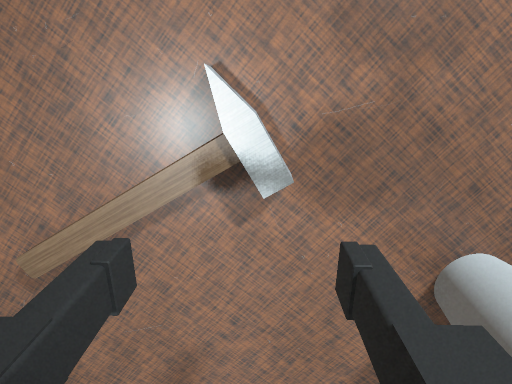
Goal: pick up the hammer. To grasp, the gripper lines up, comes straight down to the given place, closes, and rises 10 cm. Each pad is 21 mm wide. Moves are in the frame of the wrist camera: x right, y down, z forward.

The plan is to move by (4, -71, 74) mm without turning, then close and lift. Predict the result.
It's held firmly, and lifts cleanly.
